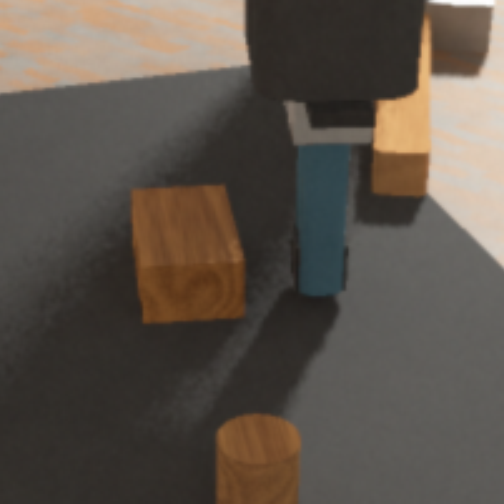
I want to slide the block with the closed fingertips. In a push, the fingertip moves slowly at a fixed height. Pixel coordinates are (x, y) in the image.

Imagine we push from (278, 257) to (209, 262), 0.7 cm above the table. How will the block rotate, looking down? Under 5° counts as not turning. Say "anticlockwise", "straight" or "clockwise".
straight
